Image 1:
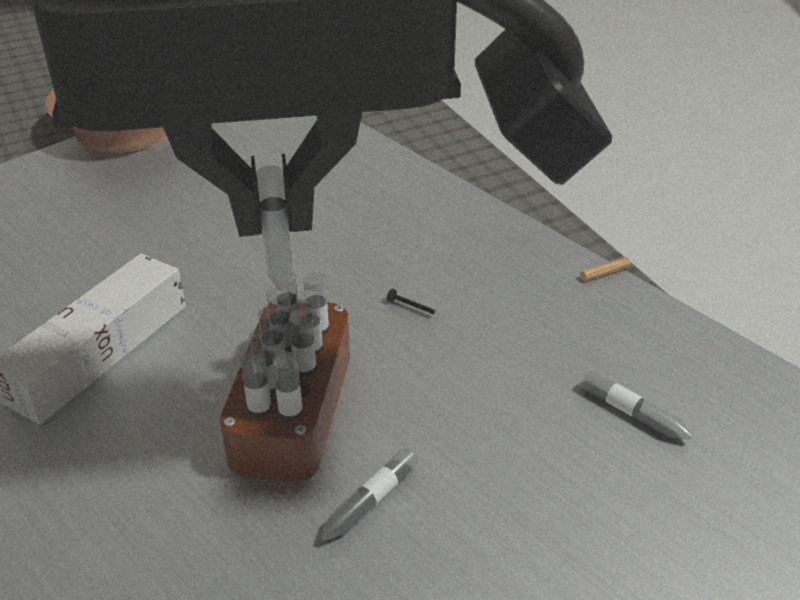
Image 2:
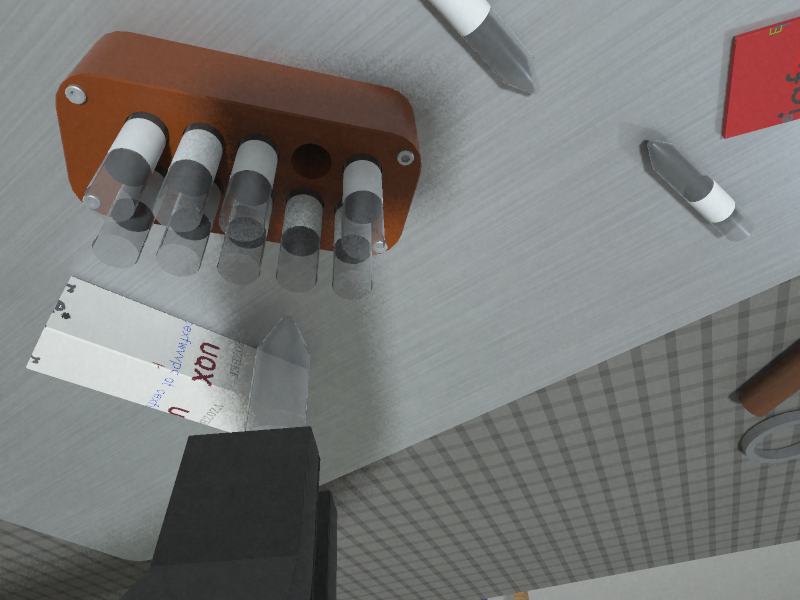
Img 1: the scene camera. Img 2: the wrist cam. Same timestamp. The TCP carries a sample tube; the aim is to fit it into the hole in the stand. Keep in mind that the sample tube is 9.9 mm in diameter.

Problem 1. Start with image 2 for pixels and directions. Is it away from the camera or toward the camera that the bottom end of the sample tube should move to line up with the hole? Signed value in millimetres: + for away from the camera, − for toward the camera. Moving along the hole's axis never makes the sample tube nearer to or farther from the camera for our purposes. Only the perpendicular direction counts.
-3.0
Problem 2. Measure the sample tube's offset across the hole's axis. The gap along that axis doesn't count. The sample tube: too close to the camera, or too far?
Too far
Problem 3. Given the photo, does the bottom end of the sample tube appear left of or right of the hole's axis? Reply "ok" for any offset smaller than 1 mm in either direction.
left
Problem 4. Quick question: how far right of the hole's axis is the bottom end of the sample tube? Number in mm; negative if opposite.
-1.4
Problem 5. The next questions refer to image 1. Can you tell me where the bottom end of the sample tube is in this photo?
(281, 290)
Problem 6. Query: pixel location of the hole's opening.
(298, 389)
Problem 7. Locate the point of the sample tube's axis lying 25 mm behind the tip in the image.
(276, 239)
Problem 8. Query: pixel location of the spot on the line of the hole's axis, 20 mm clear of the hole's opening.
(294, 356)
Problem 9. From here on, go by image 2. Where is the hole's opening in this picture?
(311, 161)
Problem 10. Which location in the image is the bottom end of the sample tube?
(287, 319)
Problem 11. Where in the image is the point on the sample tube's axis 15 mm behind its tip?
(280, 380)
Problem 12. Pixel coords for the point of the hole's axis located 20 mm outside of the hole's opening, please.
(306, 206)
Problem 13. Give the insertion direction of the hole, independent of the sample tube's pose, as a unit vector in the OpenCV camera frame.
[-0.05, -0.70, 0.71]
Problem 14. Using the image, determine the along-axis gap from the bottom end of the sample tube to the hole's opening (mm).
54.2
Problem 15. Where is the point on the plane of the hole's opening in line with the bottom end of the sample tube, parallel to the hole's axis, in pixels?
(305, 170)
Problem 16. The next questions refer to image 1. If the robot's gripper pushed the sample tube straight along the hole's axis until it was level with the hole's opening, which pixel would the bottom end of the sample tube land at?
(291, 387)
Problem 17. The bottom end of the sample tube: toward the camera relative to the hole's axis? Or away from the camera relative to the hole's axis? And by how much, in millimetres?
2.1 mm away
